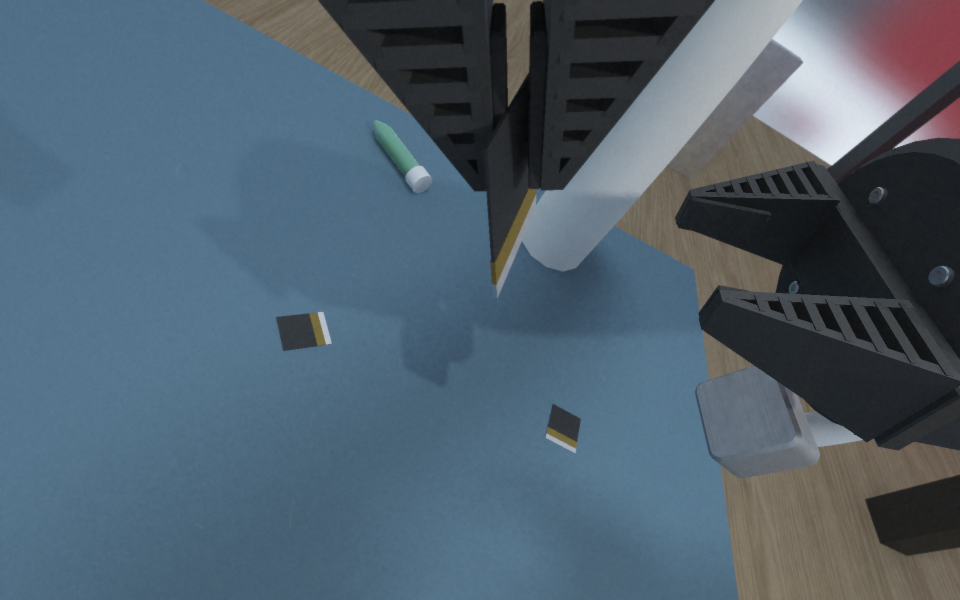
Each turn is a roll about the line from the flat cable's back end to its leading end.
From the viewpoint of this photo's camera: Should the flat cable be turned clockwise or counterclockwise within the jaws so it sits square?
Counterclockwise
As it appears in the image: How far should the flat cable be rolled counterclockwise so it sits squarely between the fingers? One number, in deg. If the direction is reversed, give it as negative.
17
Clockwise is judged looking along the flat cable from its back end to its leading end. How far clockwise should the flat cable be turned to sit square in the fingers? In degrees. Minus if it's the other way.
-17
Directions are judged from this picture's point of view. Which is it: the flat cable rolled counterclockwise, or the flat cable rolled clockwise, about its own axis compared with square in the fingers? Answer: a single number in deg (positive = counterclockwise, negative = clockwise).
-17
